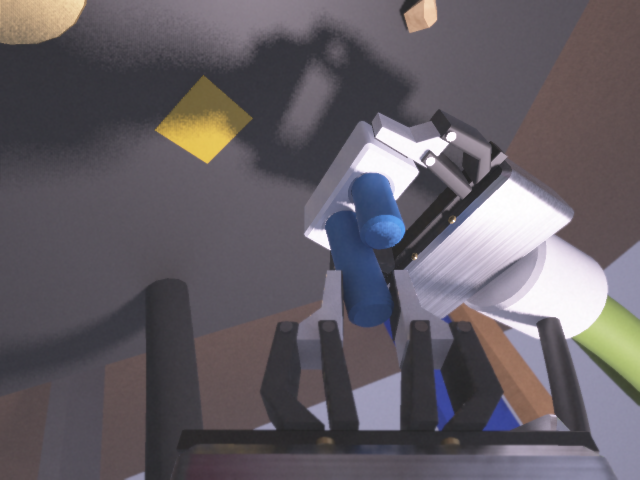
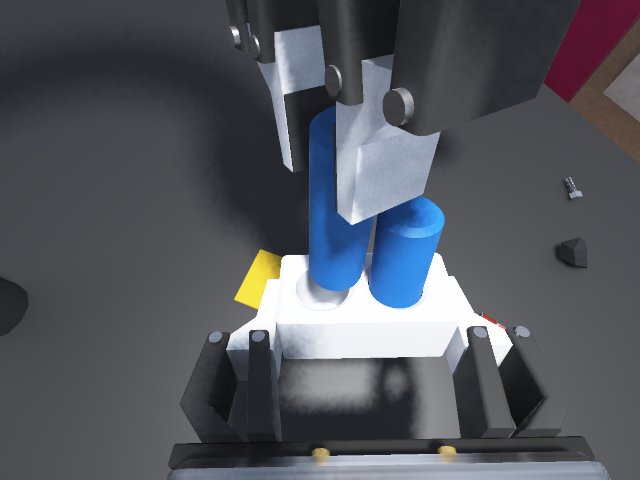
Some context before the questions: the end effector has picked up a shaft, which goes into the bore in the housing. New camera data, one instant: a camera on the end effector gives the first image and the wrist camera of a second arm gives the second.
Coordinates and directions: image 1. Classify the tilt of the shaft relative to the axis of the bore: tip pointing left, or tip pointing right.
Left
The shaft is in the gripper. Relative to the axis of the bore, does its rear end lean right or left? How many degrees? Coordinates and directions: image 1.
Right, 7 degrees
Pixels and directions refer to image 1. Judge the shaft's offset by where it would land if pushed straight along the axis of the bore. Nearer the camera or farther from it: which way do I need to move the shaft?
Farther from it.
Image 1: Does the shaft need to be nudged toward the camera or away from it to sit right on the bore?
Away from it
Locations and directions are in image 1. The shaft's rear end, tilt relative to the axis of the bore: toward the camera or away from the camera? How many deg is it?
Away, 1 degree
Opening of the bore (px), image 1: [343, 228]
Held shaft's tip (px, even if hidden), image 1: [342, 223]
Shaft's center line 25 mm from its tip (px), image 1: [352, 254]
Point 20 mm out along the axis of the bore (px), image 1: [346, 252]
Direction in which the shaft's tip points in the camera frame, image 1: [-0.17, -0.66, 0.73]
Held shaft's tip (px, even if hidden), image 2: [335, 270]
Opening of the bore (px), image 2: [322, 283]
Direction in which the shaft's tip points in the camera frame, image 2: [-0.05, 0.63, 0.78]
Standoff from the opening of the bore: 2.8 mm
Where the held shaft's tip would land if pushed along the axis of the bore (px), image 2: [335, 275]
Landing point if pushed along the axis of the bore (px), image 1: [341, 219]
